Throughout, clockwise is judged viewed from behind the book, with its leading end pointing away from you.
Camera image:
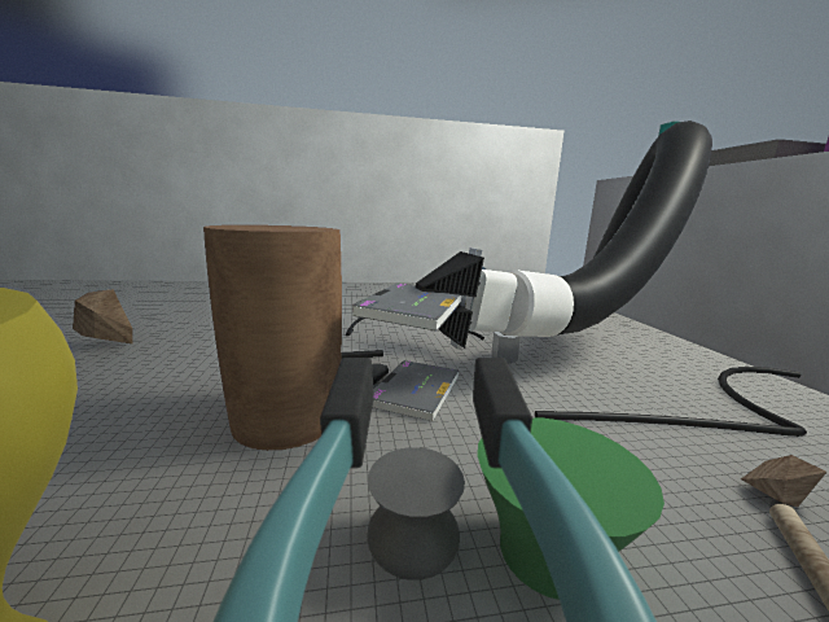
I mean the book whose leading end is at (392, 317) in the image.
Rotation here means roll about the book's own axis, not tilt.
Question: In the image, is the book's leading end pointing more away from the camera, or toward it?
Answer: toward
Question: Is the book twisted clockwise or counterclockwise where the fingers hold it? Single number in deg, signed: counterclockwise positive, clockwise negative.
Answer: -4
